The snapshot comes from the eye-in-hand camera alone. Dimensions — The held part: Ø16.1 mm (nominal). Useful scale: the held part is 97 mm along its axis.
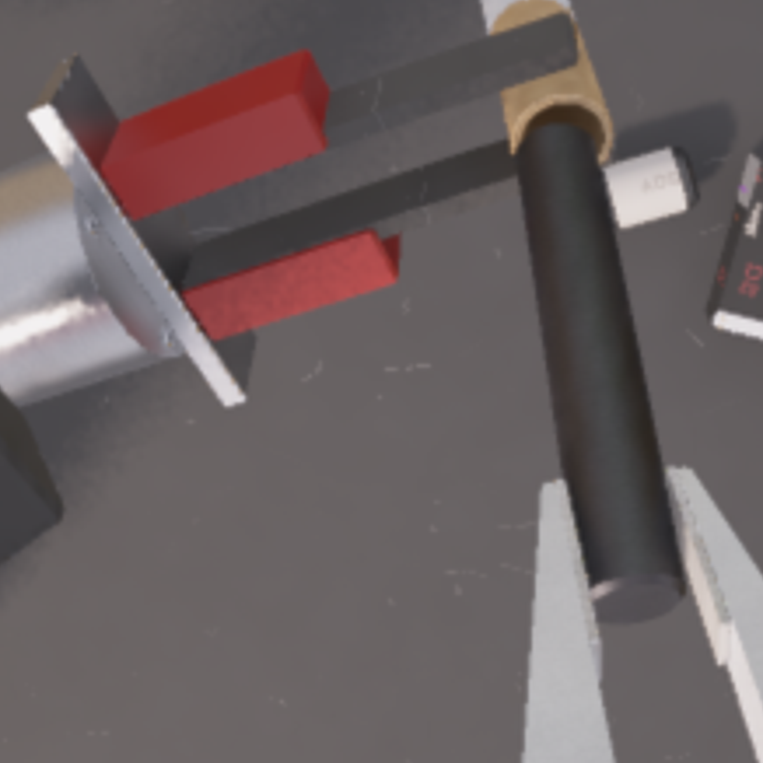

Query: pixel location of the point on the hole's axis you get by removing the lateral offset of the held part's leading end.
(564, 145)

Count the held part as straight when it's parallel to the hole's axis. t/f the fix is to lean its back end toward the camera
true

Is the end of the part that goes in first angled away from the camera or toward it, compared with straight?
toward

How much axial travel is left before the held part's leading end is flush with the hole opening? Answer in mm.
2.2 mm

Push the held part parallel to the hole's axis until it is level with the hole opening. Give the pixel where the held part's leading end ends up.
(553, 144)

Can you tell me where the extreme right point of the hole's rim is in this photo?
(604, 129)

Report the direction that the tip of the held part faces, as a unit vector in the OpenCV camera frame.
[-0.08, -0.78, 0.62]

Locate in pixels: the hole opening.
(562, 140)

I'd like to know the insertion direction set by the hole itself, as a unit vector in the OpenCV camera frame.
[-0.07, -0.62, 0.78]

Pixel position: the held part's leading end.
(555, 150)
